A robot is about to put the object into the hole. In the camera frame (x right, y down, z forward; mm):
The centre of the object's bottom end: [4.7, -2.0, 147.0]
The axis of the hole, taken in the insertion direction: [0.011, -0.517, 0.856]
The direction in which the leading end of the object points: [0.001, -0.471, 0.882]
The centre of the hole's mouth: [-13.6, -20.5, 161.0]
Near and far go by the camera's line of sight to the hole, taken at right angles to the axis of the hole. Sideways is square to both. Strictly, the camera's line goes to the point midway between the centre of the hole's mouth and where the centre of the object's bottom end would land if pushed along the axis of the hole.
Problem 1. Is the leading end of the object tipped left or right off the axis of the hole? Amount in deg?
0°
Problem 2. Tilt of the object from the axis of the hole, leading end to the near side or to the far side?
Far side
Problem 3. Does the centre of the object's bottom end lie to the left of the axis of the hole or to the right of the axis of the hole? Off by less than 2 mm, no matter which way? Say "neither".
Right
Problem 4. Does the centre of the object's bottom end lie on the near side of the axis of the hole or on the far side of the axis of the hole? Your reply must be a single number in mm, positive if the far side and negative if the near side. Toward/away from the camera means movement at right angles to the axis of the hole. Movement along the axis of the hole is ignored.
7.0
